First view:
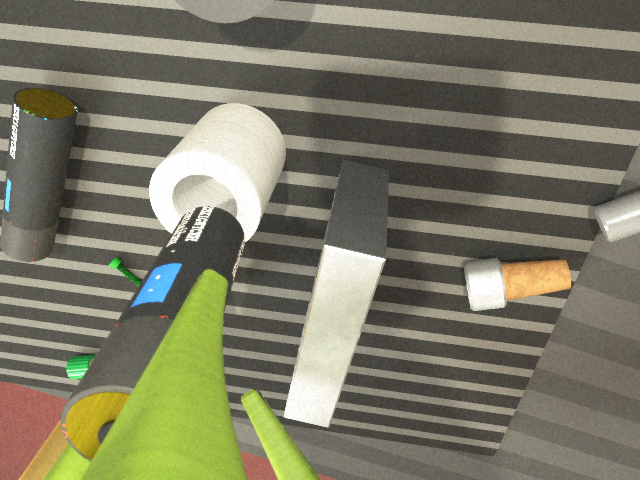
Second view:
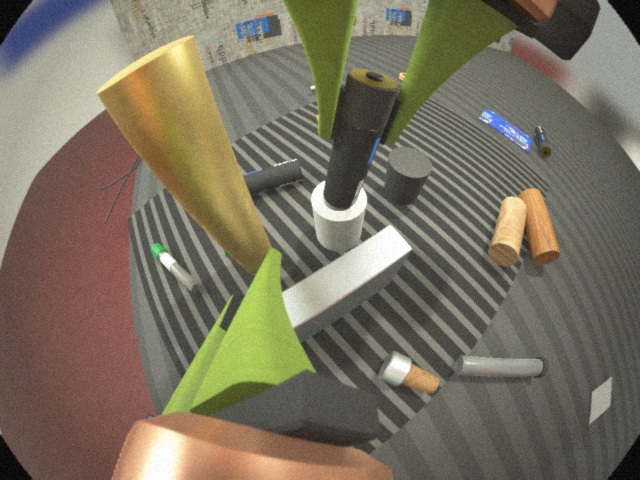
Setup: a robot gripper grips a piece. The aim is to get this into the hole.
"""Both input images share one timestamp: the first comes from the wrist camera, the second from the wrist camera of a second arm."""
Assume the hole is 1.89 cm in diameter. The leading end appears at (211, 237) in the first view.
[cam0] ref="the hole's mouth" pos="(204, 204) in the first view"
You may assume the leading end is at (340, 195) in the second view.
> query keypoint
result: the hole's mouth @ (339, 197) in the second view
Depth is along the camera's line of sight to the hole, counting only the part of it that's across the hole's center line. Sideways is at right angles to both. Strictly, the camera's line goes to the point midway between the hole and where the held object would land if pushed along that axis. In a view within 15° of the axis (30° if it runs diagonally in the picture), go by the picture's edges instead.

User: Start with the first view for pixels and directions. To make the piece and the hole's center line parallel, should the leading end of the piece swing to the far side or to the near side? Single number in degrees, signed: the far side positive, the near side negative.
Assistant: -10
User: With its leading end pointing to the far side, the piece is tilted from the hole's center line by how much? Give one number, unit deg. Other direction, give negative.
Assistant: +10
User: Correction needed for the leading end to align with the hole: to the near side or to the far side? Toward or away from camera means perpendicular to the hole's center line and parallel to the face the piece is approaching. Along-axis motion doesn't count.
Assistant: near side
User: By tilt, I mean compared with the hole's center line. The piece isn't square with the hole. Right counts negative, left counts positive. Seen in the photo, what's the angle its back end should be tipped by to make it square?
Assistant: 2°
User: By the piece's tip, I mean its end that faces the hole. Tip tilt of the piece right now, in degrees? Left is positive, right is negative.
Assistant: +2°
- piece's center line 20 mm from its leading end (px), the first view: (193, 276)
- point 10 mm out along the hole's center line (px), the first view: (192, 223)
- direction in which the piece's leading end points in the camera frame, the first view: [0.01, -0.46, 0.89]
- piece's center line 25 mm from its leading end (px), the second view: (350, 160)
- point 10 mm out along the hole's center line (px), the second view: (339, 186)
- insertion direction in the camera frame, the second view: [0.06, 0.48, 0.88]
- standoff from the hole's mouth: 9.8 mm
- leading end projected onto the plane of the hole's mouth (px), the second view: (339, 206)
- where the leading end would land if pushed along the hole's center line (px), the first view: (221, 217)
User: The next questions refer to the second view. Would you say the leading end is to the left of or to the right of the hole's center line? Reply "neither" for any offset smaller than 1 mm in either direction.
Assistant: neither
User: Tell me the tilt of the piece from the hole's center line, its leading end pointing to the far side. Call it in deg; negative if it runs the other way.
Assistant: -1
